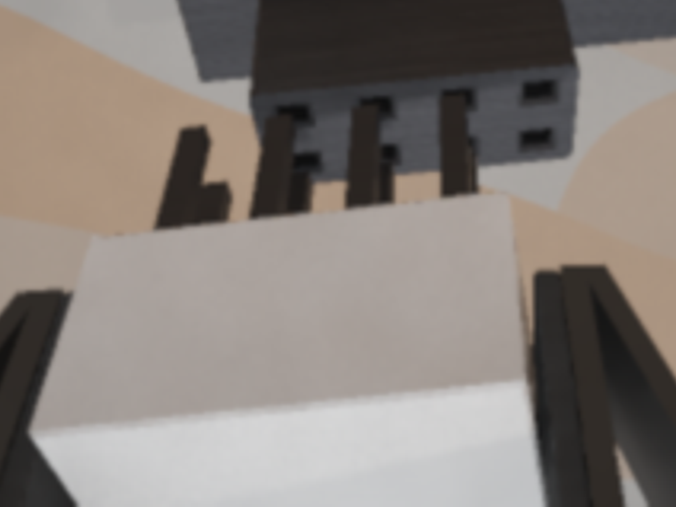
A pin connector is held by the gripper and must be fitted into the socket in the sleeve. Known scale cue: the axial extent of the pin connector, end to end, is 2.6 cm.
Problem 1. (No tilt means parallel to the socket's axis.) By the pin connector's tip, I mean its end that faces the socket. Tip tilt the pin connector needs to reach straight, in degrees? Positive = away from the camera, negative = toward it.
-6°
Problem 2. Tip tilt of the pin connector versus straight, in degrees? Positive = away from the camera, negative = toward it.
+6°
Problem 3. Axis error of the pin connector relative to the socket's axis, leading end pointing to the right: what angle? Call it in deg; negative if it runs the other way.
+4
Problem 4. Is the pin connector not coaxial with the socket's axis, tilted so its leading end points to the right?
Yes
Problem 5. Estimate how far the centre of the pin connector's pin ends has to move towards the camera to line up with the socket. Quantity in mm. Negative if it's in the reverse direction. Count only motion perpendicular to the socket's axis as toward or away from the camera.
-3
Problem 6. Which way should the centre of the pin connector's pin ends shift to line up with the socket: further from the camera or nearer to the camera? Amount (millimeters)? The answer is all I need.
Further, 3 mm
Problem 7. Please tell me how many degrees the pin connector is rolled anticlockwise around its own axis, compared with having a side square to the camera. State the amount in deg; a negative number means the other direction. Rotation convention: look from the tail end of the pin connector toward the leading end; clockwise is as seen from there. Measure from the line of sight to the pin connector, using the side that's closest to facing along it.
+15
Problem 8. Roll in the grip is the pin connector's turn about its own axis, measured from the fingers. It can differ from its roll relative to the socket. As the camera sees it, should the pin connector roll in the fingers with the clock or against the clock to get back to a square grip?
with the clock
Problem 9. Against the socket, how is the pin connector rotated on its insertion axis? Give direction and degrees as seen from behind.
Anticlockwise 6°
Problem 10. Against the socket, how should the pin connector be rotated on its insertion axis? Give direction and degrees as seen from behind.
Clockwise 6°
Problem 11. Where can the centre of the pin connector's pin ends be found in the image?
[332, 148]
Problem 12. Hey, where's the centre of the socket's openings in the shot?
[419, 129]
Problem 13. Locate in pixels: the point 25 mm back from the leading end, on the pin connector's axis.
[303, 454]
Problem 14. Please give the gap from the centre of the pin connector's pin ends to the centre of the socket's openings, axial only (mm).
3 mm
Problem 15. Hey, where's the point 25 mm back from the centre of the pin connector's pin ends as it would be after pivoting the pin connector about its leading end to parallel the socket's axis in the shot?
[328, 468]
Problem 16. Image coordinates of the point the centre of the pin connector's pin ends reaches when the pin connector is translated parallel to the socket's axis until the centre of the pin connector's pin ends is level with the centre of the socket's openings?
[332, 116]
